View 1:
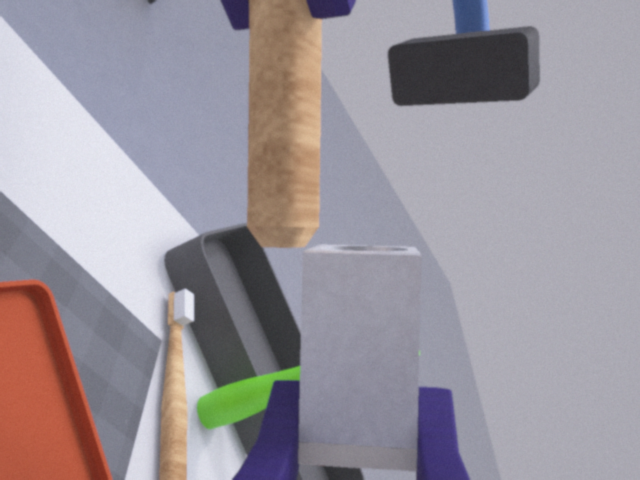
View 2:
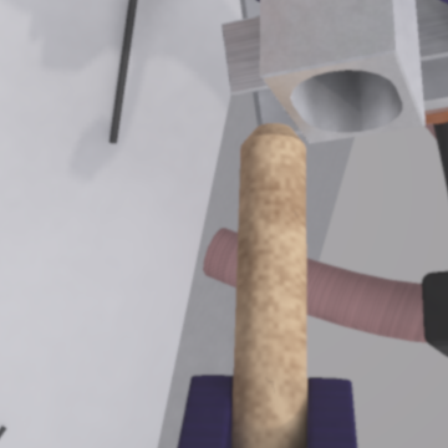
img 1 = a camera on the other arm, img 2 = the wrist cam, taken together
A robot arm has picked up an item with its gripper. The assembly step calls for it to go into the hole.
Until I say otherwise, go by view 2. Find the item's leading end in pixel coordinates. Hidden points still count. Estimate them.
(273, 135)

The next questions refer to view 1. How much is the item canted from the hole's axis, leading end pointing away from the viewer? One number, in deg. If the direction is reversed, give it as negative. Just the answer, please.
0

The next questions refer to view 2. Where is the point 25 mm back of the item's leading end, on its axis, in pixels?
(272, 264)

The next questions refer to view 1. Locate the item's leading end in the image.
(283, 246)

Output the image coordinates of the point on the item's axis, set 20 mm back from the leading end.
(284, 145)

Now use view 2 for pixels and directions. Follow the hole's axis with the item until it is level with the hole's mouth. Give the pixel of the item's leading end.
(273, 134)

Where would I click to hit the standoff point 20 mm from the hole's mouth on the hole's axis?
(351, 213)

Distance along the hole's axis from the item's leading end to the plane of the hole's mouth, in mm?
0.2 mm

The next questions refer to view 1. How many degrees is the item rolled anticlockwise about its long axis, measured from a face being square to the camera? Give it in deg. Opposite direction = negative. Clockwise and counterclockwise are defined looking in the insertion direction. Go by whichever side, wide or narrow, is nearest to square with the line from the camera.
-27

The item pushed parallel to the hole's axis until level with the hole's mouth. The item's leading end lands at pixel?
(283, 247)

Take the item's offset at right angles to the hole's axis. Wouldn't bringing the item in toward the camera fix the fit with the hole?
No

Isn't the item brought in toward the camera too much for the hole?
Yes

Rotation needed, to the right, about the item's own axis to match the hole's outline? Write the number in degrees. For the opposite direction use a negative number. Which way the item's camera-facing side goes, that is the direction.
+17

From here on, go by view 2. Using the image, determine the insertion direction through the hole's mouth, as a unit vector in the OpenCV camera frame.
[0.03, -0.93, 0.37]

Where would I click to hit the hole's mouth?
(347, 103)

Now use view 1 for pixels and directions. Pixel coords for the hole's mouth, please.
(364, 248)

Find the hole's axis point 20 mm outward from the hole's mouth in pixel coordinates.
(366, 151)

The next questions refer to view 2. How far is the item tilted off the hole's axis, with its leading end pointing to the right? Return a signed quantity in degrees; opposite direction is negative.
+1

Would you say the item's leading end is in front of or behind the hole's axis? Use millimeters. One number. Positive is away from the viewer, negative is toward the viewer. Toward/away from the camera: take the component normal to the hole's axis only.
+11.2

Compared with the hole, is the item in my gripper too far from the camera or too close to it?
It's too far from the camera.
